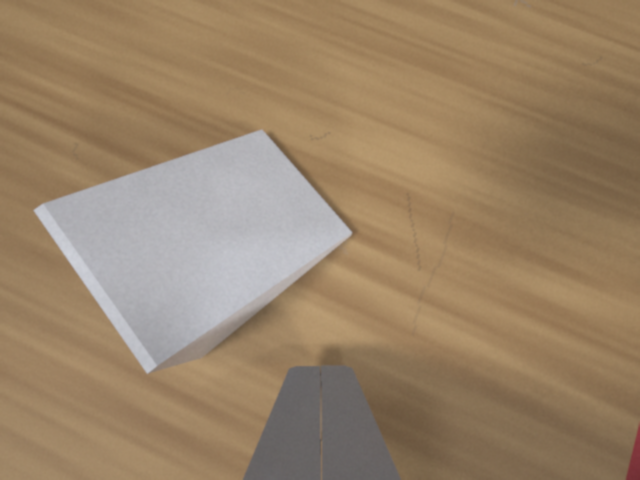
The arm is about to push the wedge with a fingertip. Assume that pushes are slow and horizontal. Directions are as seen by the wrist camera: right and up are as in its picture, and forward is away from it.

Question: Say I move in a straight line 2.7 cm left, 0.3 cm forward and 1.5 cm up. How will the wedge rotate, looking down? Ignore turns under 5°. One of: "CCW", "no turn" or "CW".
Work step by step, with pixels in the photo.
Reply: The push goes from (320, 378) to (207, 309).
In the photo, it goes mostly left.
The center of mass is at (201, 247). Projected to the push's height, it's at (205, 249).
The push's line passes below the center of mass.
Pushing left, below the center of mass, turns it clockwise.
Answer: CW

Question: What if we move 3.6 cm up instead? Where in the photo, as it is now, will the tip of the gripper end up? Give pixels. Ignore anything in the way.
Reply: (320, 217)

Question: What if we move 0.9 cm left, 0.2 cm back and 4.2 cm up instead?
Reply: (278, 188)
